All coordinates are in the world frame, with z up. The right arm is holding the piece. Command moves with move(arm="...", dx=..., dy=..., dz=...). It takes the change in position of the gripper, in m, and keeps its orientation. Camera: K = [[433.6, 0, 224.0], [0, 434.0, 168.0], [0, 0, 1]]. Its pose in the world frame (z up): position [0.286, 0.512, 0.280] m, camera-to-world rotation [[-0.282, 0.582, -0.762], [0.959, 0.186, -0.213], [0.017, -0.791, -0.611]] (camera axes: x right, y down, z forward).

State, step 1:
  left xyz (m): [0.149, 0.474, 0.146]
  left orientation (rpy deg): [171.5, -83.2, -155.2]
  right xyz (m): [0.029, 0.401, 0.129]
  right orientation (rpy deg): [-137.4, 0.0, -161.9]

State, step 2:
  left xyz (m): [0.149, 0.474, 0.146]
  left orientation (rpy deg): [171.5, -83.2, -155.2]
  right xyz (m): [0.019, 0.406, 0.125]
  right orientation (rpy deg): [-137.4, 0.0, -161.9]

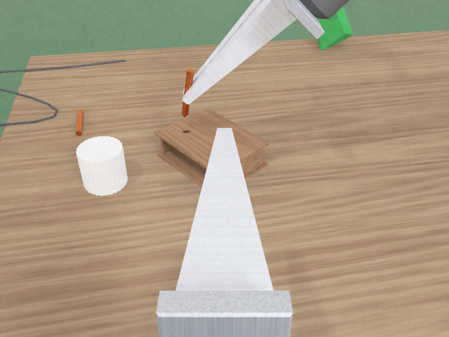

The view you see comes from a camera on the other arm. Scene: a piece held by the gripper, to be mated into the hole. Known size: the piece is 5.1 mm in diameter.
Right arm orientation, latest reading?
[-137.4, 0.0, -161.9]
